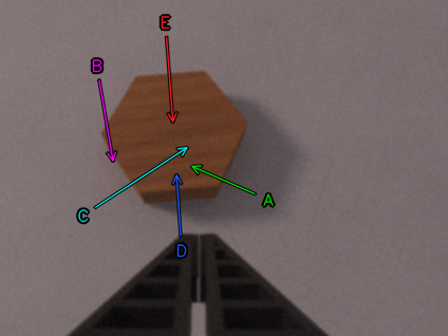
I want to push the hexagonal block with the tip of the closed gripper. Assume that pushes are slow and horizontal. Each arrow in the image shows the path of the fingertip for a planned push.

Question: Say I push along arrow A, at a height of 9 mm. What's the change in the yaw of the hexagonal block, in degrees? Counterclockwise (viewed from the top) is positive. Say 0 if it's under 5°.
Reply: -15
